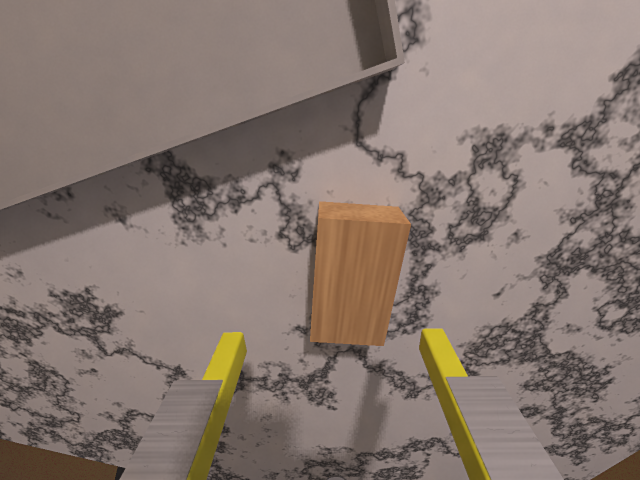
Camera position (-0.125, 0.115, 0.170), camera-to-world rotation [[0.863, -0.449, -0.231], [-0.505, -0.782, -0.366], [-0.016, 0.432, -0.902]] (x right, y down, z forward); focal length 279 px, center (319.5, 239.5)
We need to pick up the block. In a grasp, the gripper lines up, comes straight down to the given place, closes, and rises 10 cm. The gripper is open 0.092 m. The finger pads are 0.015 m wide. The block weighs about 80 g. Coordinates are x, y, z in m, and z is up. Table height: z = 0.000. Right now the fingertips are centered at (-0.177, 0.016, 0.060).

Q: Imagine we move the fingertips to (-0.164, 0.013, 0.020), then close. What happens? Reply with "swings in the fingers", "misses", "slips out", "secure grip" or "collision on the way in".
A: secure grip
